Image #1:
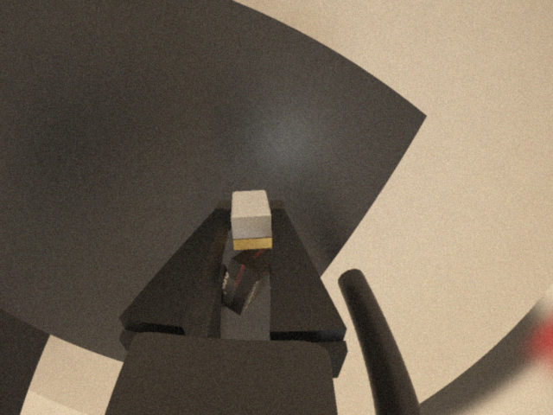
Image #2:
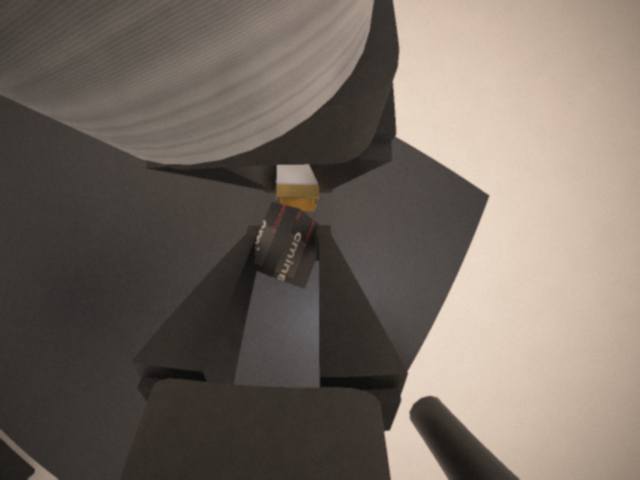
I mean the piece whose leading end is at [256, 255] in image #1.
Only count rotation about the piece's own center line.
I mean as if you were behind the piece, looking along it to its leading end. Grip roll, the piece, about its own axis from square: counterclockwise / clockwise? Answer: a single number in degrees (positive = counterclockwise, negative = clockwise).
26

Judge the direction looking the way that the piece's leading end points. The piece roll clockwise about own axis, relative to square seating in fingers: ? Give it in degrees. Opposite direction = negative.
-26

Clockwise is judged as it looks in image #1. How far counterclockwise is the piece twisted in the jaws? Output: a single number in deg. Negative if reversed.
-26
